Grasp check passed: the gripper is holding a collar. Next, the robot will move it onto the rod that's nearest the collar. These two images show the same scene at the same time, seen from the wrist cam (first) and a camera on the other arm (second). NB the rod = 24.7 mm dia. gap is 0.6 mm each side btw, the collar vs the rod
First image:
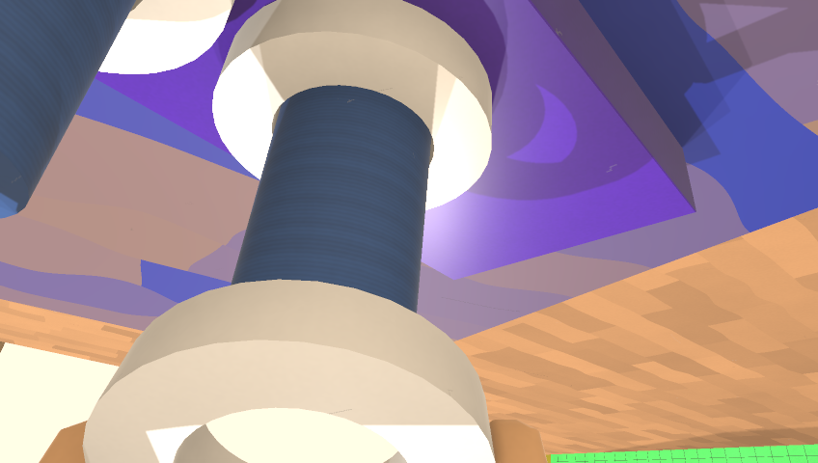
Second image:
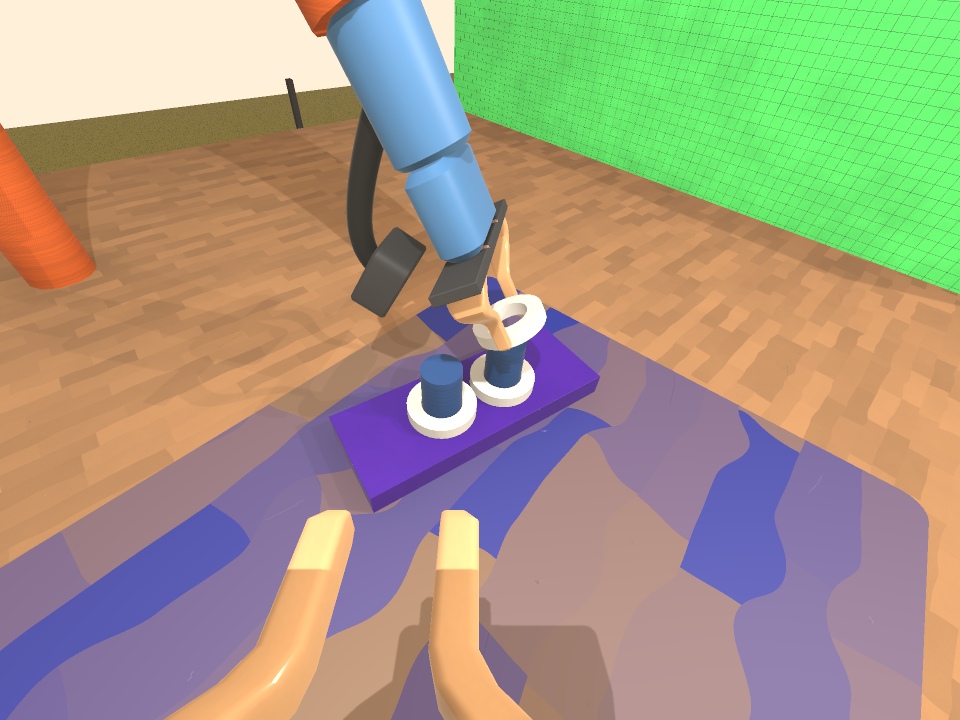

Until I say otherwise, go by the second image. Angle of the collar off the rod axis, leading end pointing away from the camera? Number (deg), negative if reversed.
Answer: -5.6
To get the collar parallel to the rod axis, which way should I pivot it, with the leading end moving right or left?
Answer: left
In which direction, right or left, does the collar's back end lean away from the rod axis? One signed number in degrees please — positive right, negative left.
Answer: -27.7
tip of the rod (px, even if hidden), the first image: (321, 322)
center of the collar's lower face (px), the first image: (308, 417)
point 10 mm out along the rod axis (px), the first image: (308, 400)
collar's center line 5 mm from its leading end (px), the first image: (300, 454)
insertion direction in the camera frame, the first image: [0.09, -0.87, 0.49]
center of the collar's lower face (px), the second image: (511, 327)
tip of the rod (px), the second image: (507, 341)
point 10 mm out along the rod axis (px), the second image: (508, 329)
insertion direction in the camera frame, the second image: [-0.06, 0.71, 0.71]
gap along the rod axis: 11.8 mm
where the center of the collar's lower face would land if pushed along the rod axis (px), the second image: (509, 341)
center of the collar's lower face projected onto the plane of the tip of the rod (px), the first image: (324, 326)
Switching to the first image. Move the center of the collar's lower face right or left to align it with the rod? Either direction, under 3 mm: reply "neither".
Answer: neither
